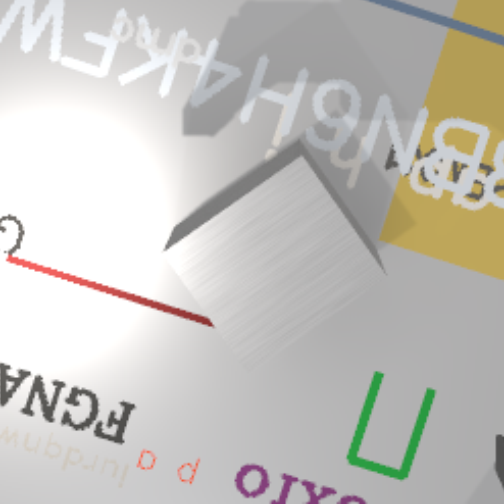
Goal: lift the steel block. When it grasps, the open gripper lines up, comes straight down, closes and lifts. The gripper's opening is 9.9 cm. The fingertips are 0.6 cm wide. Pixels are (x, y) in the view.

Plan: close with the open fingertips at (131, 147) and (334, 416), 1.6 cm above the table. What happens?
It's held firmly, and lifts cleanly.
